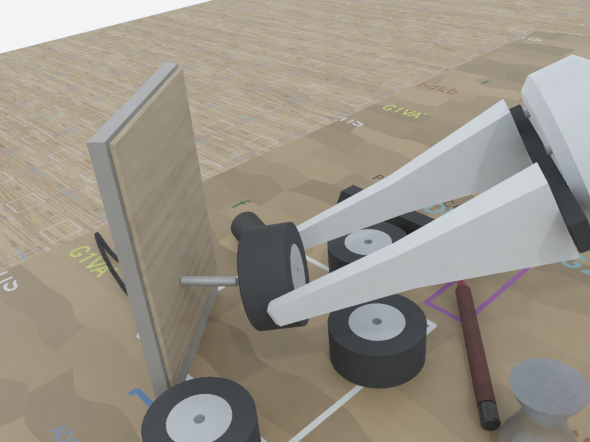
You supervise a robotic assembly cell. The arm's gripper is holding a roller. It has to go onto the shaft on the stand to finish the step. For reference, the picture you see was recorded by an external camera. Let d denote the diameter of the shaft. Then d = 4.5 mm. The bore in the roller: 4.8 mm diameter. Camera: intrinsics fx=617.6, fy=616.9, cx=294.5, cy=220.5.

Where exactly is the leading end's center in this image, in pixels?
(253, 279)
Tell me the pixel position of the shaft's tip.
(238, 281)
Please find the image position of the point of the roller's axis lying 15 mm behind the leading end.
(285, 275)
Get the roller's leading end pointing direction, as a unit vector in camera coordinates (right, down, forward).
[-0.97, 0.15, 0.21]
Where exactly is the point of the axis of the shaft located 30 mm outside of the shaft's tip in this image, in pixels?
(304, 282)
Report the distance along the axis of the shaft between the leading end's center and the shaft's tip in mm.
7.0 mm
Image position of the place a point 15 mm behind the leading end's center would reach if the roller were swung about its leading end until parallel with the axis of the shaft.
(286, 279)
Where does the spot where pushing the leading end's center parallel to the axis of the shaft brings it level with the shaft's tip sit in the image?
(238, 279)
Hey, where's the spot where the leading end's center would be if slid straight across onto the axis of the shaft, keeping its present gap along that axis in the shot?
(253, 281)
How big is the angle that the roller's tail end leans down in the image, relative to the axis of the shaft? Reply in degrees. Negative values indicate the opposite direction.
-8.0
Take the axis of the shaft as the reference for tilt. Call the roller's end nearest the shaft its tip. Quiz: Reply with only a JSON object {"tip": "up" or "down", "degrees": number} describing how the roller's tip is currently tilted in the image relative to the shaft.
{"tip": "down", "degrees": 8.0}
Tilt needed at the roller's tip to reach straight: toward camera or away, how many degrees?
Toward, 4.6°
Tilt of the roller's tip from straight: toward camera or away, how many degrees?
Away, 4.6°
